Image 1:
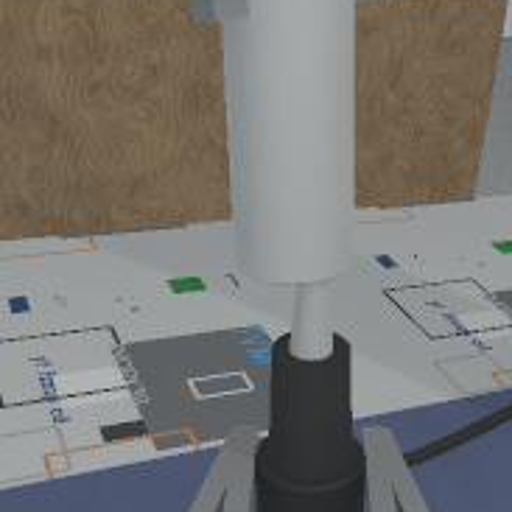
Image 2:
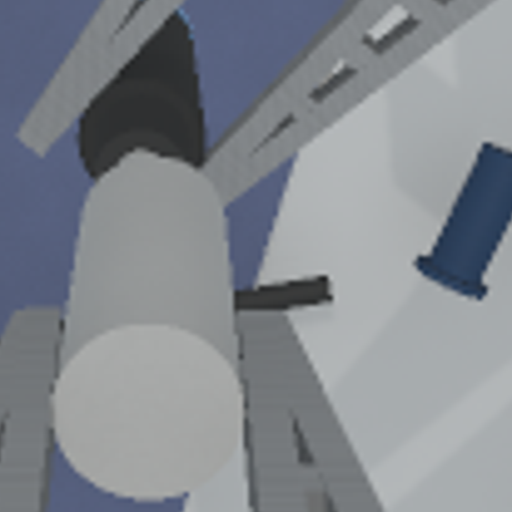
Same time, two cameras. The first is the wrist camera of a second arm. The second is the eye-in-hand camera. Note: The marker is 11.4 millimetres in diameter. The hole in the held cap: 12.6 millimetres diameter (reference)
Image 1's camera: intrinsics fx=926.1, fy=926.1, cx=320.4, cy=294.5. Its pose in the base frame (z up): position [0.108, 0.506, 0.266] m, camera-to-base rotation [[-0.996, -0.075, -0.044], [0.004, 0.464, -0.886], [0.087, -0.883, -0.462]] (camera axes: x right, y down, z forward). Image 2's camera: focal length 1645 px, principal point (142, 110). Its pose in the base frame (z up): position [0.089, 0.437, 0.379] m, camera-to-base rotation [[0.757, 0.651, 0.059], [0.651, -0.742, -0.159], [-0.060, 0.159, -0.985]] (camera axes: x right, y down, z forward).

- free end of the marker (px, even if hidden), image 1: (312, 271)
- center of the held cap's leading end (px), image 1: (294, 261)
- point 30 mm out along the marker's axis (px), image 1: (314, 21)
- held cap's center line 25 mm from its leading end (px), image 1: (288, 55)
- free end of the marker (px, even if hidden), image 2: (140, 202)
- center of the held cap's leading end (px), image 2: (153, 223)
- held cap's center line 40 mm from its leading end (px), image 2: (148, 387)
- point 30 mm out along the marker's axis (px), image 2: (138, 295)
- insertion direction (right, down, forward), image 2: [0.01, -0.21, 0.98]
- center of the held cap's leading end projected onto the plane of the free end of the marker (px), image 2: (153, 220)
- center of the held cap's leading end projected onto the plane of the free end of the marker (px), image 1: (294, 268)
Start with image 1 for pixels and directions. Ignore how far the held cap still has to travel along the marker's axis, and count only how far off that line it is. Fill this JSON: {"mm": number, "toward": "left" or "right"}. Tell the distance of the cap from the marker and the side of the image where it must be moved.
{"mm": 2.2, "toward": "right"}
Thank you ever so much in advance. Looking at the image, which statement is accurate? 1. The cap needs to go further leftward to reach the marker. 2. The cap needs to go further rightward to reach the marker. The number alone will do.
2
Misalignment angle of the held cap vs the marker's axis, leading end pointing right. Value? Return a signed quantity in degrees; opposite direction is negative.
1.4
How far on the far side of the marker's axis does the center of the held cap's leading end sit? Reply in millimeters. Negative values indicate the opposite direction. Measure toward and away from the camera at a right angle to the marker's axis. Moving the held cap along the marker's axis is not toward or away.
0.6
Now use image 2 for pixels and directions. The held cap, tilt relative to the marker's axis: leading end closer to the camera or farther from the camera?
closer
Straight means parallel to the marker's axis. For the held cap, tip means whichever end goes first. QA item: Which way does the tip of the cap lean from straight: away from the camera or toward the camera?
The tip leans 2.8° toward the camera.
